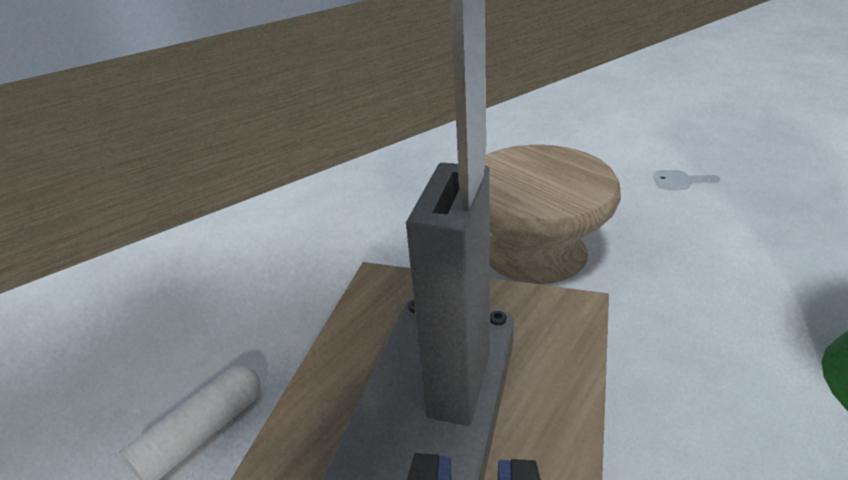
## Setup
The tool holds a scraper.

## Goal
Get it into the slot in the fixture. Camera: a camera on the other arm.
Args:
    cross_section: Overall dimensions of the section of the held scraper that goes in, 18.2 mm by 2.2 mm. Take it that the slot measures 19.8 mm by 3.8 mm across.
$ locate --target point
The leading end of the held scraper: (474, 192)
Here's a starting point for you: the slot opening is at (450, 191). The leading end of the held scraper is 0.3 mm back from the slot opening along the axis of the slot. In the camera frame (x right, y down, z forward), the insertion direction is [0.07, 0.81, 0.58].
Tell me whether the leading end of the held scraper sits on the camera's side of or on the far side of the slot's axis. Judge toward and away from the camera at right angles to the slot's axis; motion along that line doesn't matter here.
camera's side
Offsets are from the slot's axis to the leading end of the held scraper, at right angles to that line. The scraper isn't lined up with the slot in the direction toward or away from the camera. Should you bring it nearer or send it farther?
Farther
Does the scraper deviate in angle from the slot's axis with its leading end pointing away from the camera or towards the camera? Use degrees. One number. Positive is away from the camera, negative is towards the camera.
+1
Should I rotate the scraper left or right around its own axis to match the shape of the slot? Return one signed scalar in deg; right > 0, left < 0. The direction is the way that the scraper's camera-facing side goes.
+1
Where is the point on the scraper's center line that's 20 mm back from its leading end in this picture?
(472, 114)
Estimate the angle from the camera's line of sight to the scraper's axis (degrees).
58
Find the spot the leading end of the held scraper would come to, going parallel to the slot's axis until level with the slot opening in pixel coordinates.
(474, 193)
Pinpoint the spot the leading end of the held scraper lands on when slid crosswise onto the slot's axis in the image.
(450, 190)
